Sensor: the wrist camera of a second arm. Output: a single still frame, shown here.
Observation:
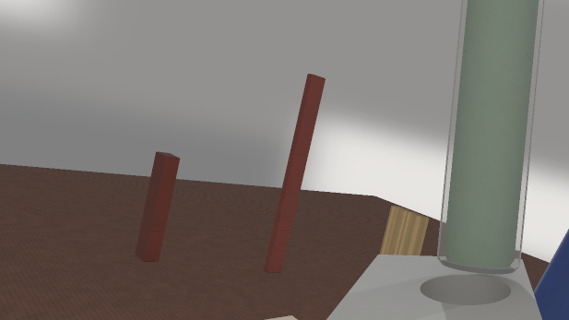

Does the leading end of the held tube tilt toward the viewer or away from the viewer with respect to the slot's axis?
Toward
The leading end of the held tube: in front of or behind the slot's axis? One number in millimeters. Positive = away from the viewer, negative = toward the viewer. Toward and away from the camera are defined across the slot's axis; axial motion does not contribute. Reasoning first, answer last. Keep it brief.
Leading end at (477, 265), slot at (465, 288)
Gap along the axis ≈ 2.8 mm
Pushed straight in, it lands at (477, 280)
Its miss has a component of 7.9 px away from the viewer
Scale that way ≈ 1.86 px/mm
Offset = 7.9 / 1.86 = 4.2 mm
So: 4.2
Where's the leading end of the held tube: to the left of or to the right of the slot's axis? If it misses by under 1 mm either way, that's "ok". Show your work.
Leading end at (477, 265), slot at (465, 288)
Gap along the axis ≈ 2.8 mm
Pushed straight in, it lands at (477, 280)
Its miss has a component of 12.0 px to the right
Scale that way ≈ 5.73 px/mm
Offset = 12.0 / 5.73 = 2.1 mm
So: Right
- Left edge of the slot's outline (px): (420, 286)
